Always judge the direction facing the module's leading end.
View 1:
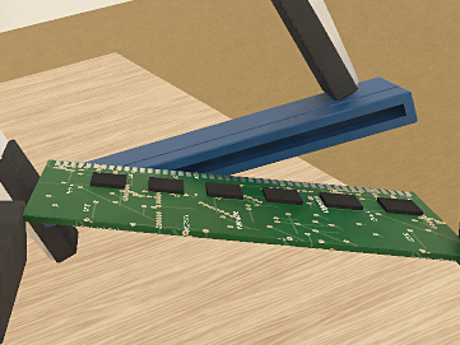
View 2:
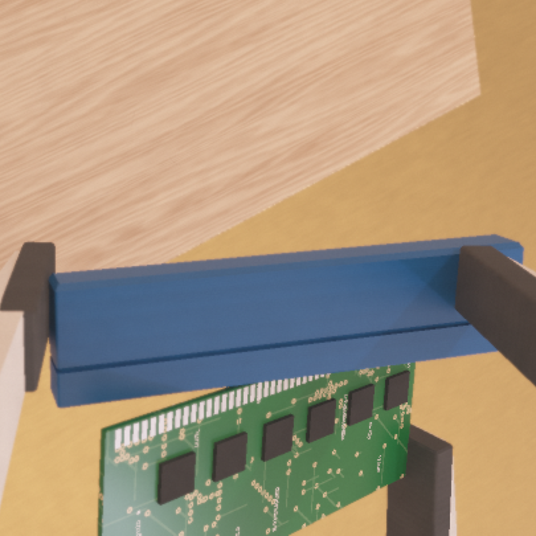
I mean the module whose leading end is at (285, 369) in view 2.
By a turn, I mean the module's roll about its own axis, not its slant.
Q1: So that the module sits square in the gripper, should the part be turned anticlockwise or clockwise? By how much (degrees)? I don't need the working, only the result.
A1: Clockwise, 4°
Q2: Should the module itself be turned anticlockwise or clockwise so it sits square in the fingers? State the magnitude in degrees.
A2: Clockwise, 4°
